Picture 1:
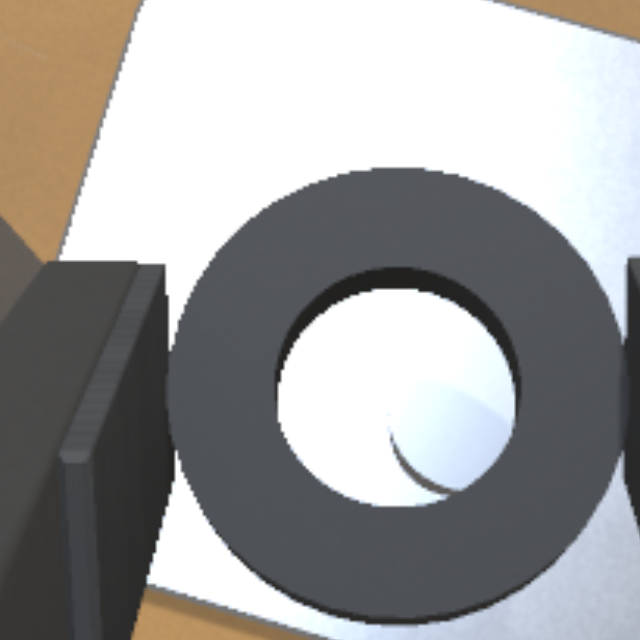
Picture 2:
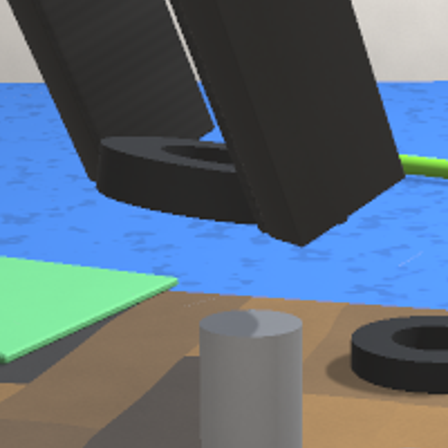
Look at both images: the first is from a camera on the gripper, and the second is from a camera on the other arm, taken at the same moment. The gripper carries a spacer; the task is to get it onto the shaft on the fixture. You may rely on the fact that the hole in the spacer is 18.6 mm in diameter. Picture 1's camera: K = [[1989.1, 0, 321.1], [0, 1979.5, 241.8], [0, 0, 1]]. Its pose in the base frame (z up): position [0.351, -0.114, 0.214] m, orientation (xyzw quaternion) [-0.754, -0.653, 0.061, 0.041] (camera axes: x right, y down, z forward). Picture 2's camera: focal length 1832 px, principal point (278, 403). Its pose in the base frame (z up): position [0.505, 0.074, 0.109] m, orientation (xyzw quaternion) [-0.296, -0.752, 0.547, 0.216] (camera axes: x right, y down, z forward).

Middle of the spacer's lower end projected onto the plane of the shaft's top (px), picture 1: (396, 413)
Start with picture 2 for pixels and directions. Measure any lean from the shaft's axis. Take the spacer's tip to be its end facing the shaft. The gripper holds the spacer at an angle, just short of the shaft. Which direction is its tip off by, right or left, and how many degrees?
Left, 7 degrees
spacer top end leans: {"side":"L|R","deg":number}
{"side":"R","deg":7}
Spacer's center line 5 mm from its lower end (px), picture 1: (397, 389)
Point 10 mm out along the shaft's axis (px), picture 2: (250, 252)
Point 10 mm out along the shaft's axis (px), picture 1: (474, 401)
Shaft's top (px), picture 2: (250, 322)
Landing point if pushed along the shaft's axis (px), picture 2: (223, 313)
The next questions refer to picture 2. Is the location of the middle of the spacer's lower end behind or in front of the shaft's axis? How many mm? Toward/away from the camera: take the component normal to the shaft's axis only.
Behind, 5.0 mm
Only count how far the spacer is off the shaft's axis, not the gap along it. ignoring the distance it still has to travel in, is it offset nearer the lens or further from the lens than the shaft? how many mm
further from the lens, 5.0 mm
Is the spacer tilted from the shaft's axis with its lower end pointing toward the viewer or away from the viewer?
Toward
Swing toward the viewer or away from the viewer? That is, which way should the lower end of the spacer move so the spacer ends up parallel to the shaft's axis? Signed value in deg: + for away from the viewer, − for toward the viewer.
4
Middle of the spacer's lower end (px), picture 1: (396, 402)
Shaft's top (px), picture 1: (469, 408)
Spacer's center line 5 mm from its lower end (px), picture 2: (226, 167)
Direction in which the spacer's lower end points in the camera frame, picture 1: [0.02, 0.28, 0.96]
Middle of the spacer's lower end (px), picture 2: (222, 203)
